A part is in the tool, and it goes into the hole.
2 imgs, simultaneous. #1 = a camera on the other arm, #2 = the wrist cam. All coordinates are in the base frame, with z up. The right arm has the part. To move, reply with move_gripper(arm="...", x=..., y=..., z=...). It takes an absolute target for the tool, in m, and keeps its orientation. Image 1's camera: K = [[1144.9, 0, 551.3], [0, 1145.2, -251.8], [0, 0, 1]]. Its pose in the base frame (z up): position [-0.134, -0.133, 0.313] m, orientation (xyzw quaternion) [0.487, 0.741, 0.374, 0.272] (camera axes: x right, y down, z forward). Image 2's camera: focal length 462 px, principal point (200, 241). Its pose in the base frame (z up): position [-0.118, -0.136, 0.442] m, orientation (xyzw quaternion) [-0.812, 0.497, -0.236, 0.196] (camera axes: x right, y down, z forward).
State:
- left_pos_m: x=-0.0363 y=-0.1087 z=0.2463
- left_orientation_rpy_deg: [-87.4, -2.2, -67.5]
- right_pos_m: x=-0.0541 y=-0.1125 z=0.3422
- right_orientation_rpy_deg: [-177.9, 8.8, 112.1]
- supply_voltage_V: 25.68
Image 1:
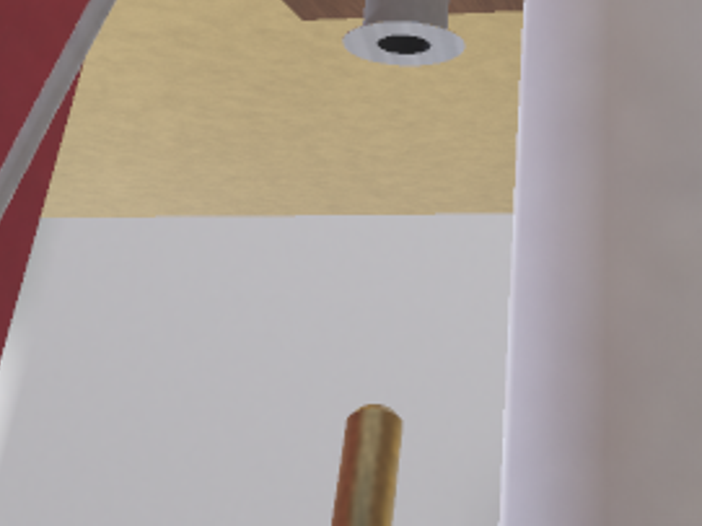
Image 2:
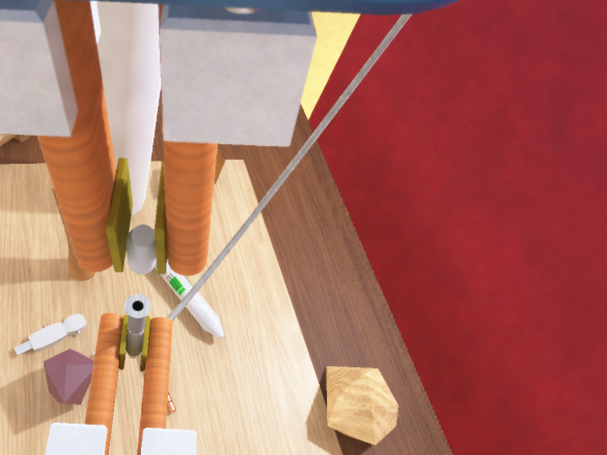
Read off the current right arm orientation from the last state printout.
[-177.9, 8.8, 112.1]
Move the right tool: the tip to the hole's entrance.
move_gripper(arm="right", x=-0.0539, y=-0.1135, z=0.3153)
